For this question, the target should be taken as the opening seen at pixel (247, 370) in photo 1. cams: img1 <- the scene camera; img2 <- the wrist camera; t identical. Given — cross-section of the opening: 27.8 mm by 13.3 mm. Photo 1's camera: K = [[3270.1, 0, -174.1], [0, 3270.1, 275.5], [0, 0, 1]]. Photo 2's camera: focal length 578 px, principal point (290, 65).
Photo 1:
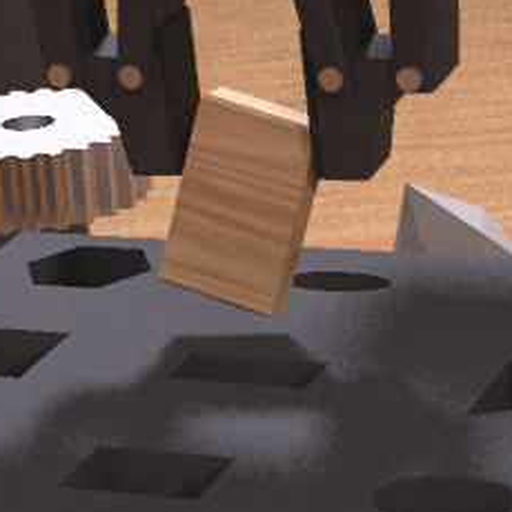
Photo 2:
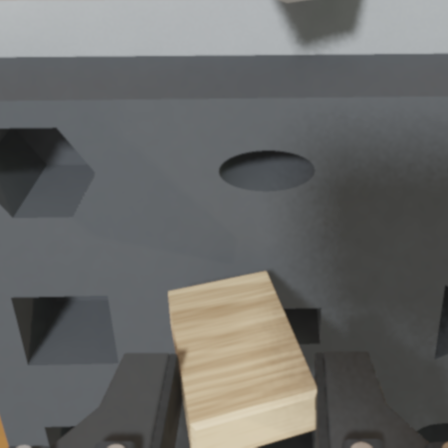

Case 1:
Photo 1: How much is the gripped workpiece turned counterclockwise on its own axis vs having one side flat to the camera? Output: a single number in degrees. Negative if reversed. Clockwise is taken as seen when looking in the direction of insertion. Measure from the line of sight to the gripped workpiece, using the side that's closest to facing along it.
-17
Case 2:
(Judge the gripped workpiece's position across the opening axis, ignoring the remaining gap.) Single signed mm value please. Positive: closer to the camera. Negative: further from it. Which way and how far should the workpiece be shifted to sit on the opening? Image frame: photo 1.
23
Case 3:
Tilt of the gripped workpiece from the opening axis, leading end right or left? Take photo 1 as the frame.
left
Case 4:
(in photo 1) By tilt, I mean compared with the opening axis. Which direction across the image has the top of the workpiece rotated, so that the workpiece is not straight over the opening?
Right
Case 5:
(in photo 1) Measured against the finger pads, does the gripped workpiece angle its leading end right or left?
left
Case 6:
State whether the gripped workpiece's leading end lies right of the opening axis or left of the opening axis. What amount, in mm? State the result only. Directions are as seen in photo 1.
left, 4 mm
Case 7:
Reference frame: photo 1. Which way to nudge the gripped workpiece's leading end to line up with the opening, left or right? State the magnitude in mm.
right, 4 mm
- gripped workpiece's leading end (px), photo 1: (221, 294)
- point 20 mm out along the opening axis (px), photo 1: (240, 271)
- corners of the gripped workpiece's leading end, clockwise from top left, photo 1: (162, 281), (176, 272), (280, 308), (267, 317)
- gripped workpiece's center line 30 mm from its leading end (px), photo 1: (256, 151)
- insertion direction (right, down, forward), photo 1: [0.11, 0.94, 0.32]
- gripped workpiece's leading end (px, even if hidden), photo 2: (218, 295)
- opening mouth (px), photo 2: (269, 327)
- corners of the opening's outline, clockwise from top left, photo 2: (216, 309), (321, 307), (320, 343), (219, 346)
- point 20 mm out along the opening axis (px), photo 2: (269, 395)
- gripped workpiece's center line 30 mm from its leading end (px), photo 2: (246, 391)
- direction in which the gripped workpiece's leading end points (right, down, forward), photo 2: [-0.30, -0.27, 0.92]
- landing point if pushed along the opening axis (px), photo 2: (221, 272)
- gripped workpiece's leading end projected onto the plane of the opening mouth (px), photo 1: (224, 330)
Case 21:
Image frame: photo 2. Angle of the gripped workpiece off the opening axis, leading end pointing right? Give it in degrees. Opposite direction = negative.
-15
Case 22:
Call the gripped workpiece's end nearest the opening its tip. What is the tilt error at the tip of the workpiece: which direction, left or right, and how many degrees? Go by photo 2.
Left, 15°
